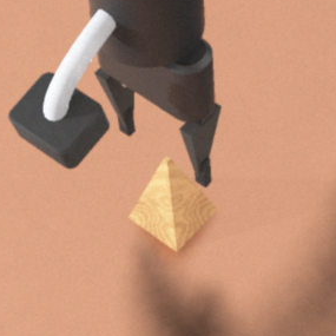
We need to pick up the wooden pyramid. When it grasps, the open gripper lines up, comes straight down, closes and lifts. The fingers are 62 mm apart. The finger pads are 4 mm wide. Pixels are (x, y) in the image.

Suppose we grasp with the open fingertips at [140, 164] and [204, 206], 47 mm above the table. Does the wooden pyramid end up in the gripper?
Yes
